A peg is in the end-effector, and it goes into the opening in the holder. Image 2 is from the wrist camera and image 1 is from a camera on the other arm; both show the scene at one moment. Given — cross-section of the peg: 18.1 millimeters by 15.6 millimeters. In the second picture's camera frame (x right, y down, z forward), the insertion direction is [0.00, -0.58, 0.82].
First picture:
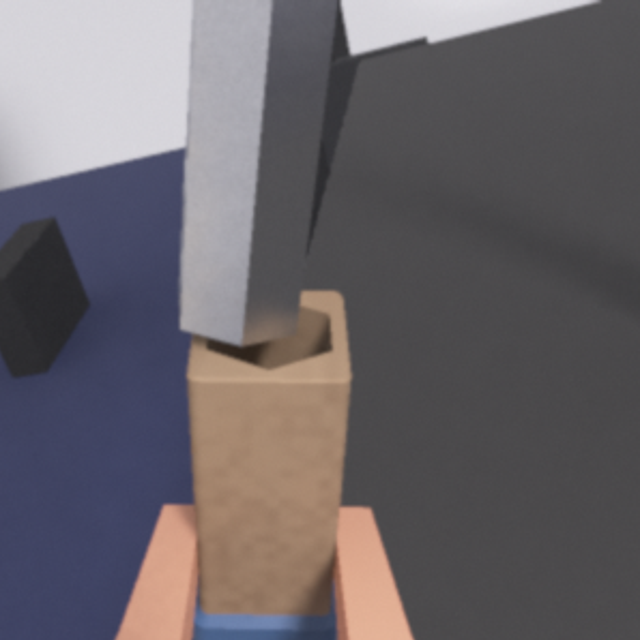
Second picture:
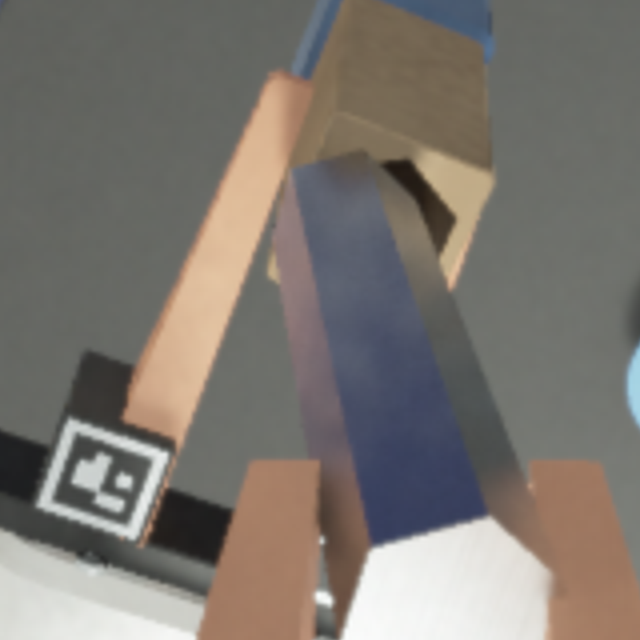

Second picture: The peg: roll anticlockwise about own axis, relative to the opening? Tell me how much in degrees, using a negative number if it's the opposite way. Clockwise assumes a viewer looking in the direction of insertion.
6
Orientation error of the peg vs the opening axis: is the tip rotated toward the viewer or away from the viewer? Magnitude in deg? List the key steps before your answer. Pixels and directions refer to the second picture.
If it were straight, the peg would be seen about 25° from end-on
It's seen about 20° from end-on
Its rear end leans 25 - 20 = 5° toward the viewer, so its tip points away from the viewer
Final answer: 5° away
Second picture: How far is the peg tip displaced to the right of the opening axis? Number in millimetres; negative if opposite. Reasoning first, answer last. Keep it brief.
Tip at x=343, y=219, opening at x=378, y=227
Gap along the axis ≈ 1.8 mm
Pushed straight in, it lands at x=344, y=212
Its miss has a component of 35.5 px to the left
Scale that way ≈ 8.13 px/mm
Offset = 35.5 / 8.13 = 4.4 mm
Final answer: -4.4
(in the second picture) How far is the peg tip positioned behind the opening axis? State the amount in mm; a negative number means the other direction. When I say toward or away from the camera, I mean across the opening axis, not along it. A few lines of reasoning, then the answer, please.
The second picture: tip at x=343, y=219, opening at x=378, y=227
The first picture: tip at x=236, y=318, opening at x=269, y=331
Let g be the gap along the axis, d the offset away from the second picture's camera, and s the offset to the right in the second picture
s ≈ -4.4 mm
In the second picture it looks -0.8 mm out along the axis: 0.42 g + 0.91 d + 0.02 s = -0.8
In the first picture it looks 1.6 mm out along the axis: 0.86 g - 0.49 d + 0.16 s = 1.6
Solving: g = 1.8 mm, d = -1.6 mm
Final answer: -1.6
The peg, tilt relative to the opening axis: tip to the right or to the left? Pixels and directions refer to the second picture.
Left
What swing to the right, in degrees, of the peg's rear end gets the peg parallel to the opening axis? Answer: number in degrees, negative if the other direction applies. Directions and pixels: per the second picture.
-7
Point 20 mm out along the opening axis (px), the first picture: x=271, y=190
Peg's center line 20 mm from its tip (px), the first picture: x=248, y=169
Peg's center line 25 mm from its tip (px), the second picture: x=364, y=295
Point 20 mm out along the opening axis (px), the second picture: x=374, y=303
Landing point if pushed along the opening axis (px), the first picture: x=236, y=330
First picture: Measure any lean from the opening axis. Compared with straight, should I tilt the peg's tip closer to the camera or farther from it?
Farther from the camera.
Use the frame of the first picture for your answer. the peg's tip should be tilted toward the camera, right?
no
